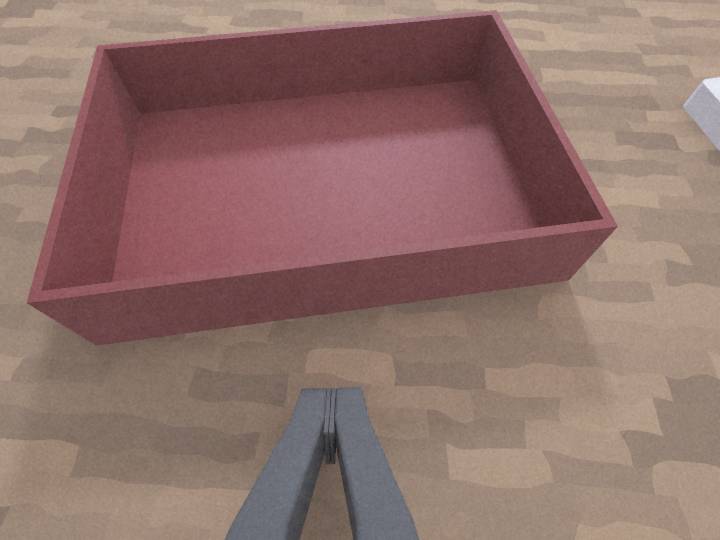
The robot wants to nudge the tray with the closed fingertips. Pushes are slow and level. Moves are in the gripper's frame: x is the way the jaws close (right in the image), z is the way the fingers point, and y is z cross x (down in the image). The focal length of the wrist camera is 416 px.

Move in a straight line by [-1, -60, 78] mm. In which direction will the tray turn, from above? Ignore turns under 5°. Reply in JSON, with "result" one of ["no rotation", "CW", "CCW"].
{"result": "no rotation"}

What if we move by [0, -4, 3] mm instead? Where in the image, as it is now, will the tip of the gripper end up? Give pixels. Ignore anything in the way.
[332, 389]

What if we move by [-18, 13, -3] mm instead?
[286, 438]
